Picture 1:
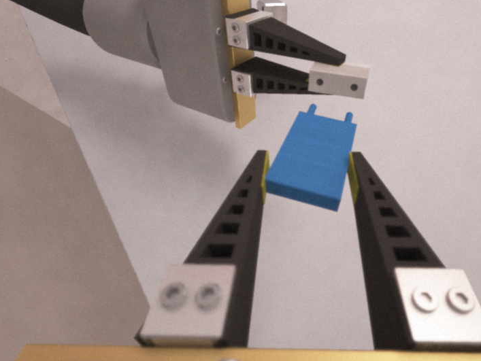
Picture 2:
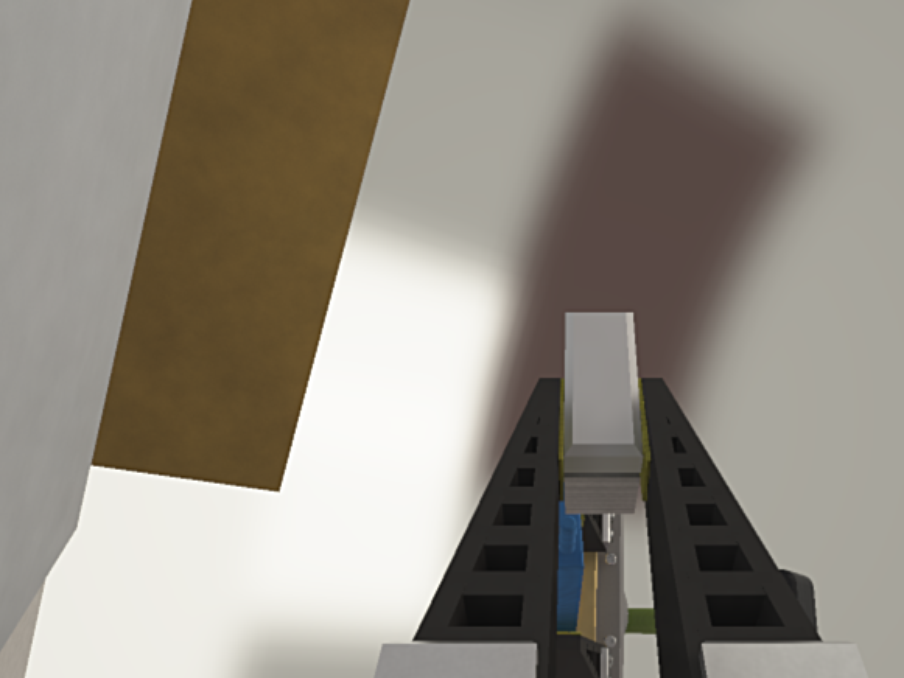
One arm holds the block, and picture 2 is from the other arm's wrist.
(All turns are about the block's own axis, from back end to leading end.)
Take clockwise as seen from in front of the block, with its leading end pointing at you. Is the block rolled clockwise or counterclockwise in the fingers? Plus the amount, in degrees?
5° counterclockwise

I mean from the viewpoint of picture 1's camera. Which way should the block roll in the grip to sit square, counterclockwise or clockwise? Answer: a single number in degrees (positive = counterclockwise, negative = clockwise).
5

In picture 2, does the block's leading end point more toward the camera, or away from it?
Toward

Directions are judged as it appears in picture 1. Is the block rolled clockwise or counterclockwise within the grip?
Clockwise
